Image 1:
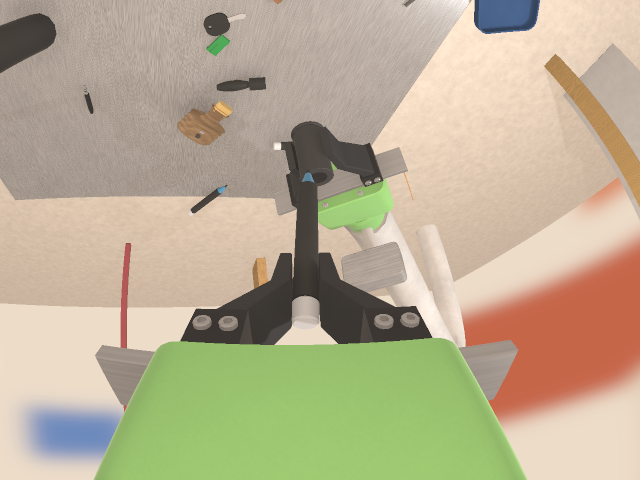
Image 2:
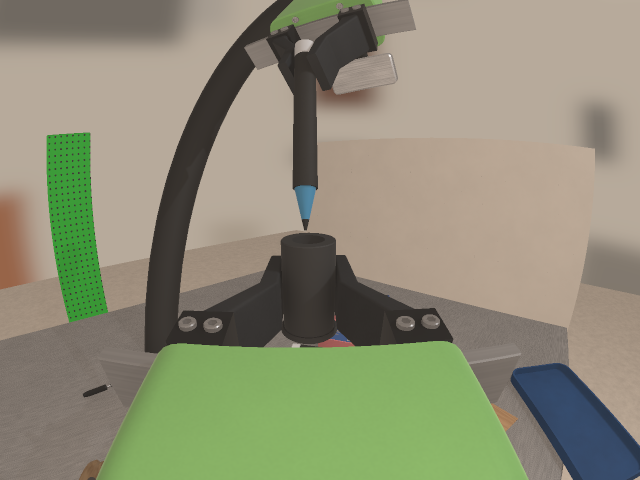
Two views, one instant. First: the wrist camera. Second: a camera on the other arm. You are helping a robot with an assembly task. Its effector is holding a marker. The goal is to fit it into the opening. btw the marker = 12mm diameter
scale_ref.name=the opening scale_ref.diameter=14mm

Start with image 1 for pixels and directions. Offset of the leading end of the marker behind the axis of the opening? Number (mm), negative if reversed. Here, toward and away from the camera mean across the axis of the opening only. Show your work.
Image 1: leading end at [308, 170], opening at [317, 178]
Image 2: leading end at [305, 230], opening at [308, 239]
Let g be the gap along the axis, d the offset away from image 1's camera, and s the offset to the right in image 1
s ≈ -5.2 mm
In image 1 it looks -6.3 mm out along the axis: 0.84 g + 0.54 d + 0.01 s = -6.3
In image 2 it looks 4.1 mm out along the axis: 0.96 g - 0.25 d - 0.08 s = 4.1
Solving: g = 0.6 mm, d = -12.5 mm
=> -12.5

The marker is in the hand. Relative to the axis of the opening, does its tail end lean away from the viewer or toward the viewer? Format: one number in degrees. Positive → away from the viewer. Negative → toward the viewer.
-22

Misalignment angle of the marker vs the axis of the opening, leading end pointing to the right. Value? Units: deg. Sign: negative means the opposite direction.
7

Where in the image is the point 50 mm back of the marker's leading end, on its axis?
[307, 222]

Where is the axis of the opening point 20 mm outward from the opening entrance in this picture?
[322, 202]

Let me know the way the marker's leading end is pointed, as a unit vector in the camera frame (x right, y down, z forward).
[0.00, -0.75, 0.66]

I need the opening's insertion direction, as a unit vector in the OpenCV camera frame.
[-0.17, -0.93, 0.34]

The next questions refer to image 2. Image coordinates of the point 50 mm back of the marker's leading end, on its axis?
[305, 132]

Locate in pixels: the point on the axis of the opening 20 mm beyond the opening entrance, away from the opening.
[308, 191]

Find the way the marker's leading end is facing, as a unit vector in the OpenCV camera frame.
[0.01, 0.99, -0.11]

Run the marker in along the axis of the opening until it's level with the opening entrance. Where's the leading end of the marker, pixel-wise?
[305, 231]

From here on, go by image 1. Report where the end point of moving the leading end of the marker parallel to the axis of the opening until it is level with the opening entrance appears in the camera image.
[308, 169]
